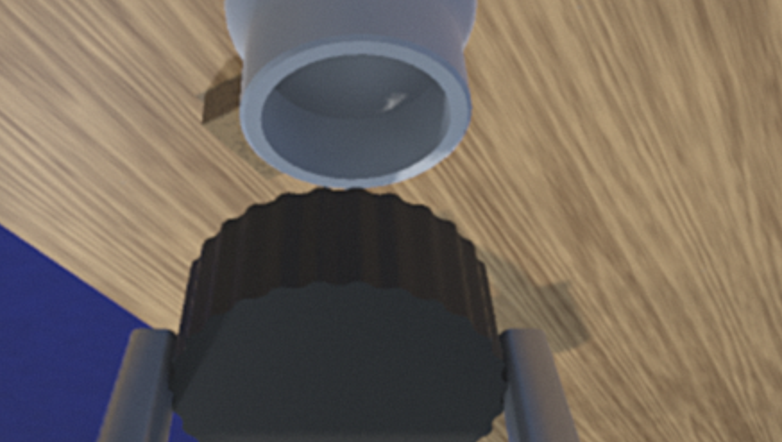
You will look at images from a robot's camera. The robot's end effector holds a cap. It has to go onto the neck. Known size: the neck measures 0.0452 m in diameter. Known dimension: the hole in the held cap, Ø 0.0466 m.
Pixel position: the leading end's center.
[338, 300]

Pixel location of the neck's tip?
[356, 121]

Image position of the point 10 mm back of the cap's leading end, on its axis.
[338, 348]

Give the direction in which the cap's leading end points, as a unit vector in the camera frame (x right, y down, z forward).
[0.00, -0.57, 0.82]

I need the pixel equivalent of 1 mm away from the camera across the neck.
3.4

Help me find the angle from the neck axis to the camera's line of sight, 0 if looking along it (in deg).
49

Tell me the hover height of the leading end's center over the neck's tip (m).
0.0366

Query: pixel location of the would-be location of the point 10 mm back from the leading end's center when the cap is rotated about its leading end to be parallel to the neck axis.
[339, 355]

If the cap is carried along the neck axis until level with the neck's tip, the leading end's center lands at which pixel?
[334, 134]

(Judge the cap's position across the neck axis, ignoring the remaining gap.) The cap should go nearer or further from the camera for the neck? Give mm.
Nearer, 3.5 mm.

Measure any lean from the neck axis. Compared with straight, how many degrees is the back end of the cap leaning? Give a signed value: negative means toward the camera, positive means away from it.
-12°

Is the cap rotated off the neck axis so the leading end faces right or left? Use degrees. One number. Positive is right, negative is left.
1

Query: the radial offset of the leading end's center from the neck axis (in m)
0.0056
